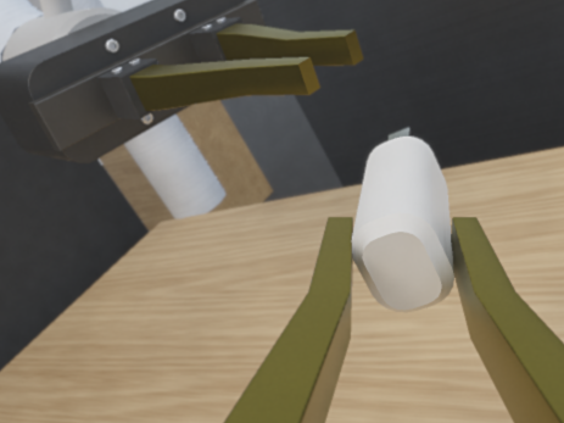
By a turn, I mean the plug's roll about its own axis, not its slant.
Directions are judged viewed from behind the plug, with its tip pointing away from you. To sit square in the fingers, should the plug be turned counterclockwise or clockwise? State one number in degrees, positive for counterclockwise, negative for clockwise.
-25

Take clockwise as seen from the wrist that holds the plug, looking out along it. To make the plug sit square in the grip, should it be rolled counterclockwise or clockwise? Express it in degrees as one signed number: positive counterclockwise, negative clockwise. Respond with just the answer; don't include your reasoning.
-25

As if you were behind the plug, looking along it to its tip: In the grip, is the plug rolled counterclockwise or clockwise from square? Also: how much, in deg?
25° counterclockwise
